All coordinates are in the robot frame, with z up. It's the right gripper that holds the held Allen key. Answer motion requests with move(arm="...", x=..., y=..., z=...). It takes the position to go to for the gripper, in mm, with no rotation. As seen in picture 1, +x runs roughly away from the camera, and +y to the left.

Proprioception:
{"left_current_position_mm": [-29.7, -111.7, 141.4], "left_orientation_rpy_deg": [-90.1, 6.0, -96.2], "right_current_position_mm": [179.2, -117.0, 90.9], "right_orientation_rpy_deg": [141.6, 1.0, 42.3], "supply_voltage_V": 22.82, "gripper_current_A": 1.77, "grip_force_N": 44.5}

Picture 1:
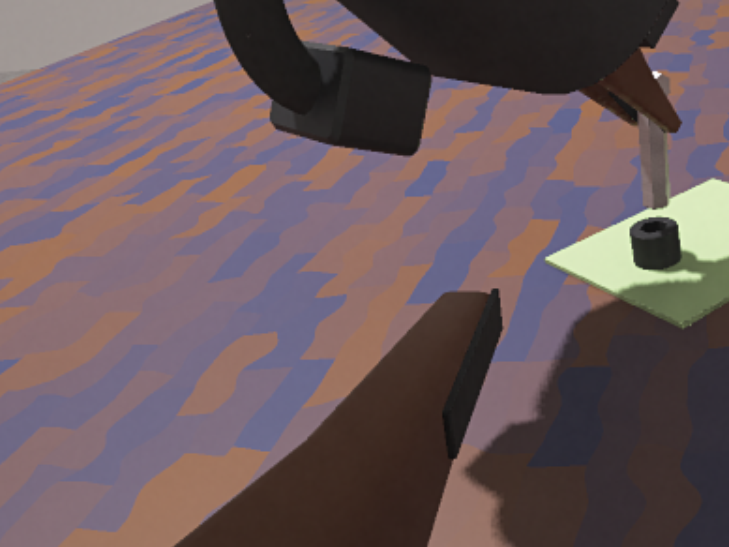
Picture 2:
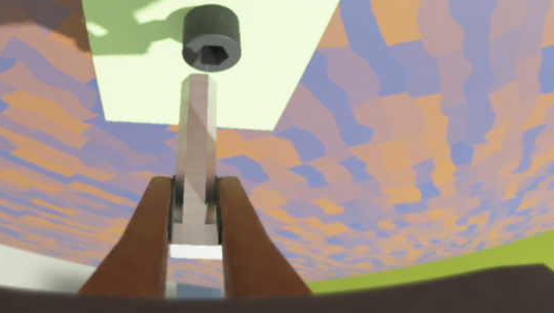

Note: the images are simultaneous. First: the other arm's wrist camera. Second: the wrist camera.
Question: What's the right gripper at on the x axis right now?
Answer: 179.2
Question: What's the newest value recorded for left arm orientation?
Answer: [-90.1, 6.0, -96.2]
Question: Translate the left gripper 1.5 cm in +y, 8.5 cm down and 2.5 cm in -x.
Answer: move(arm="left", x=-54.7, y=-96.7, z=56.4)
